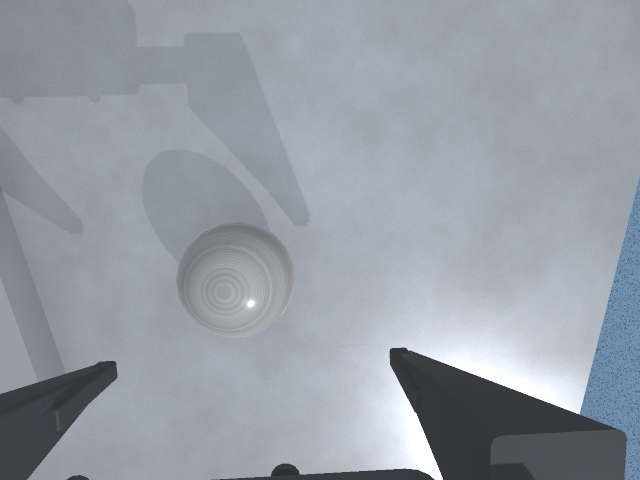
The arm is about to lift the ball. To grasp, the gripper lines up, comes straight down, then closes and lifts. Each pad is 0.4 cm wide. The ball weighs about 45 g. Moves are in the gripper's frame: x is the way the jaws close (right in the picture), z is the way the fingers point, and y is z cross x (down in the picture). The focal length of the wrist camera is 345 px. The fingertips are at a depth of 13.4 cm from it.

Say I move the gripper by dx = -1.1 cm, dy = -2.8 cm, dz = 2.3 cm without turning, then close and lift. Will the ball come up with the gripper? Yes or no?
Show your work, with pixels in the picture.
Open fingertips: [115, 285] and [352, 276]
Their height above the table: 3.1 cm
Way in: clear.
The fingers overlap it by 2.1 cm from their tips.
Width at the pads: 5.0 cm
Once gripped, the pads press on it about 10° from head-on.
Weight: about 45 g
Center of mass: [237, 278], 0.0 cm horizontally from the middle of where it's gripped
The pads can hold that.
Answer: Yes
